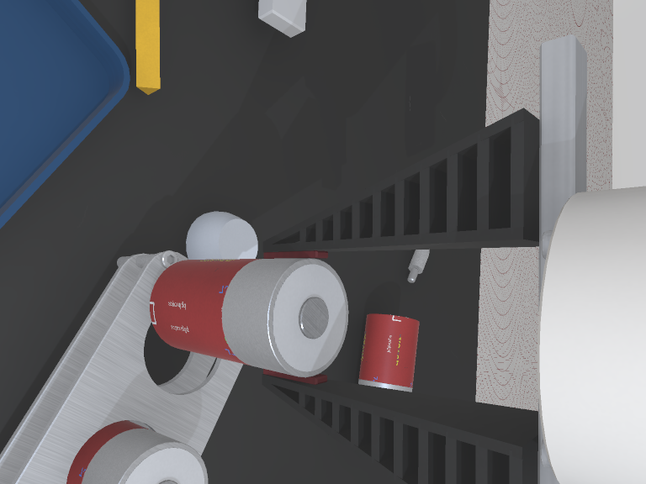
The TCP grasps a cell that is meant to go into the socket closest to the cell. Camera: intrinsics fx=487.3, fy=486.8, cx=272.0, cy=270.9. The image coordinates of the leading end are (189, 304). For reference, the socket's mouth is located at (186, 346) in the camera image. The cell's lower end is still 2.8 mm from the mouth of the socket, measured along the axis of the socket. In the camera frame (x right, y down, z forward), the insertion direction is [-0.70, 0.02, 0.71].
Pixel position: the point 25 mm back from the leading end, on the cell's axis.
(231, 308)
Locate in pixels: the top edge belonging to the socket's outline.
(192, 299)
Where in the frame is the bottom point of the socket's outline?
(180, 394)
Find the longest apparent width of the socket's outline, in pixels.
97
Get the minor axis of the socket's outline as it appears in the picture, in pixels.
78
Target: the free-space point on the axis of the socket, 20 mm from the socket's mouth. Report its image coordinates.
(220, 351)
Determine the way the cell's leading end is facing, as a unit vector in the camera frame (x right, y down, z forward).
[-0.68, -0.01, 0.73]
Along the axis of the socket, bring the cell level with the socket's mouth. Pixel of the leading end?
(185, 304)
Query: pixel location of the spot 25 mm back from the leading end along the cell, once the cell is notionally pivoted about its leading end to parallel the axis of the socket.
(233, 306)
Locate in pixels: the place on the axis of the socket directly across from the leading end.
(190, 347)
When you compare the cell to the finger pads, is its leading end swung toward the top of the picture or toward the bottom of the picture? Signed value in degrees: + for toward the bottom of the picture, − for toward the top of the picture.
-0.5
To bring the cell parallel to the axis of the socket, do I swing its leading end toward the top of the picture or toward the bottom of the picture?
down
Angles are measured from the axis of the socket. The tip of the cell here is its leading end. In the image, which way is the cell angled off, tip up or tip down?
Tip up
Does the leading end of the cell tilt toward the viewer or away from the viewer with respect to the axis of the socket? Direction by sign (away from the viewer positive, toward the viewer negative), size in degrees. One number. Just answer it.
+1.1
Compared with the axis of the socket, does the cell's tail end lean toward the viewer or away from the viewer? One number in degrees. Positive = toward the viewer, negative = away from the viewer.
+1.1
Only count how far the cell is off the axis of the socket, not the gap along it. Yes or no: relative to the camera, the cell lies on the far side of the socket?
No
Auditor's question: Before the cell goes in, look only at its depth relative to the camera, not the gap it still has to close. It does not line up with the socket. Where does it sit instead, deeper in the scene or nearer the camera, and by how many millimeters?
Nearer the camera, 2.9 mm
